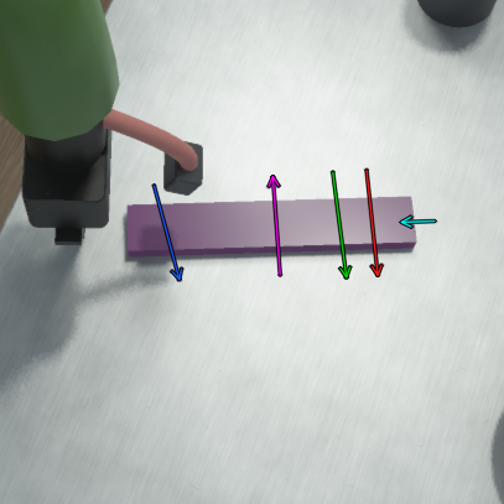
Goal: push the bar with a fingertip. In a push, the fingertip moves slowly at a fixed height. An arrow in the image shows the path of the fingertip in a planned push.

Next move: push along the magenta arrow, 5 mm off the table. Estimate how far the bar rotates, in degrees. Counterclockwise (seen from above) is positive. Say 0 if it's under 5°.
31
